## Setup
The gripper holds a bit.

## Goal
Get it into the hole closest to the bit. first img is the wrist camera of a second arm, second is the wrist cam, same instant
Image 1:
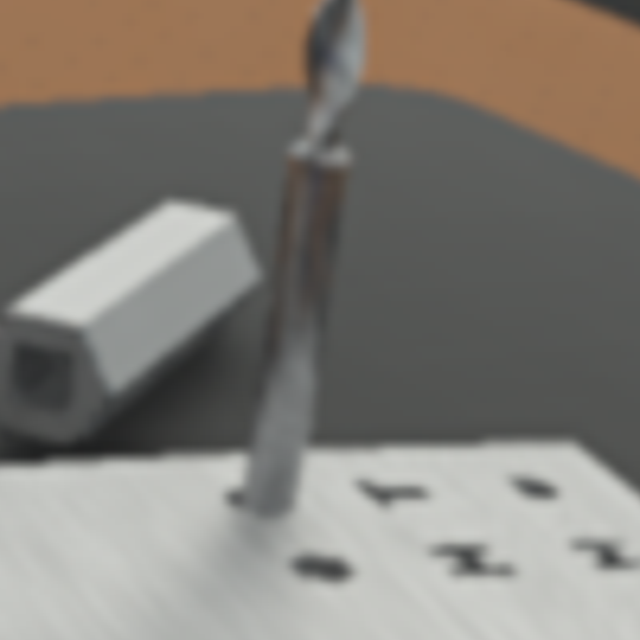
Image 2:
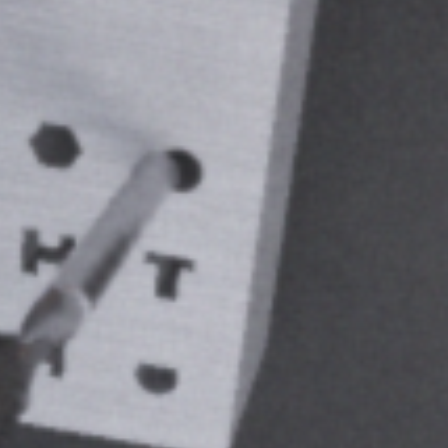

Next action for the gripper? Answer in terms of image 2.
Shift the bit 2 mm right. Then guide it straight in.
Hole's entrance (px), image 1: [254, 499]
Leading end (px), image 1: [267, 507]
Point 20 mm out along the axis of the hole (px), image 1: [282, 240]
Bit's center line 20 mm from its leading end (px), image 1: [306, 249]
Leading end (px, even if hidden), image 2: [159, 170]
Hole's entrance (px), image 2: [179, 170]
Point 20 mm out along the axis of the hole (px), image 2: [123, 263]
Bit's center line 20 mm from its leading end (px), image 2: [92, 265]
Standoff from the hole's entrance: 0 mm
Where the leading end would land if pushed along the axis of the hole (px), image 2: [159, 169]
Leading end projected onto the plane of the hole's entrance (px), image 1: [267, 509]

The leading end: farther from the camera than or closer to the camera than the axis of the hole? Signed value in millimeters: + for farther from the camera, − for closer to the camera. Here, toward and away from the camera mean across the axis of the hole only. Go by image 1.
-2

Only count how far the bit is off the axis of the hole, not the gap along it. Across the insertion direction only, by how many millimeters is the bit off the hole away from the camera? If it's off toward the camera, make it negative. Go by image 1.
-2 mm
